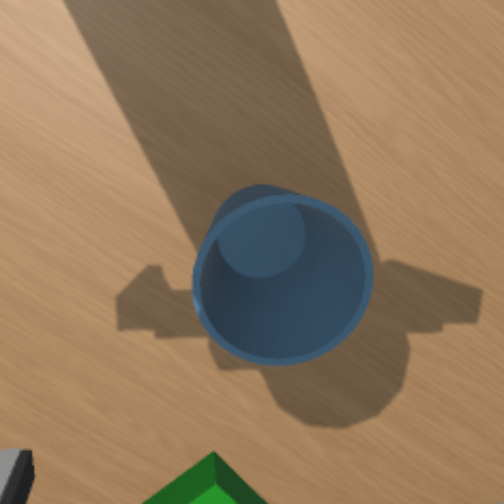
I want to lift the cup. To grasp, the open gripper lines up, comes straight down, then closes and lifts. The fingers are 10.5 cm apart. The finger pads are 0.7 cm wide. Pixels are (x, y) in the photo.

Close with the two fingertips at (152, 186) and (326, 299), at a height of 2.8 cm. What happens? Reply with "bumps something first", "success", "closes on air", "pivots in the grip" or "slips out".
success
